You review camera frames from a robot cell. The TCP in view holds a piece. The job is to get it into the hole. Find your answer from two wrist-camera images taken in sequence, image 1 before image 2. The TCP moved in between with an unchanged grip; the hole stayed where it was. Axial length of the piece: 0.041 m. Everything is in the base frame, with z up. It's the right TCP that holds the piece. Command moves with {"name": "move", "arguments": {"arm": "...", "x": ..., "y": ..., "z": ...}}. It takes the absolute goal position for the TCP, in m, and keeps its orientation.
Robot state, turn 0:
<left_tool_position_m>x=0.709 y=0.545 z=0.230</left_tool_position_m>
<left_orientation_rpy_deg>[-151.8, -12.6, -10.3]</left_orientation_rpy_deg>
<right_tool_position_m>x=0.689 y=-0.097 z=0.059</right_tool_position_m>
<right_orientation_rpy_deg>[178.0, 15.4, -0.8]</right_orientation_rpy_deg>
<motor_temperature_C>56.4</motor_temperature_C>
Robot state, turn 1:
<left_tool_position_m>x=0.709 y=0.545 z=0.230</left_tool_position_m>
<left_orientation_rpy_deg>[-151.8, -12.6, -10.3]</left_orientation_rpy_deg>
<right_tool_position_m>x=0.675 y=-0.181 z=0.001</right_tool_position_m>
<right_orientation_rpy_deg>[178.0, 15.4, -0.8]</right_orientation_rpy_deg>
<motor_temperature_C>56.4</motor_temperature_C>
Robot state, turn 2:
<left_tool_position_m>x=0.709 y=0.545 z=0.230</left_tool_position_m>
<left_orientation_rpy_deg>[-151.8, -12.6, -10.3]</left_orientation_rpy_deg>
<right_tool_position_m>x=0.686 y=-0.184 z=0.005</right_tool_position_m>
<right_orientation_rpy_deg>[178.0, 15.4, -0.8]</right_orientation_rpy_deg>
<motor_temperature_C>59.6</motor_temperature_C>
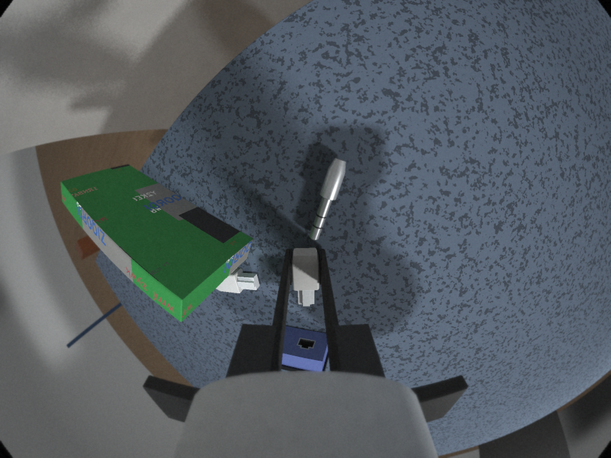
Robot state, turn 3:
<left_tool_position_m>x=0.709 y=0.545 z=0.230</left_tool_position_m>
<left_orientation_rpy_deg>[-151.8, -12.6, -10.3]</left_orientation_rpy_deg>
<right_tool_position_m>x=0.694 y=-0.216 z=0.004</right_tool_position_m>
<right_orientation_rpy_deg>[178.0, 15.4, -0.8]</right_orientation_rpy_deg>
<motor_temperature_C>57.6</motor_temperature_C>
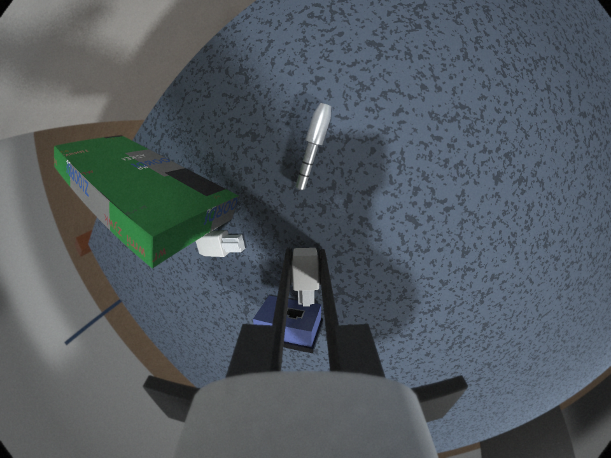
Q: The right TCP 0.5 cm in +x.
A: {"name": "move", "arguments": {"arm": "right", "x": 0.699, "y": -0.216, "z": 0.004}}
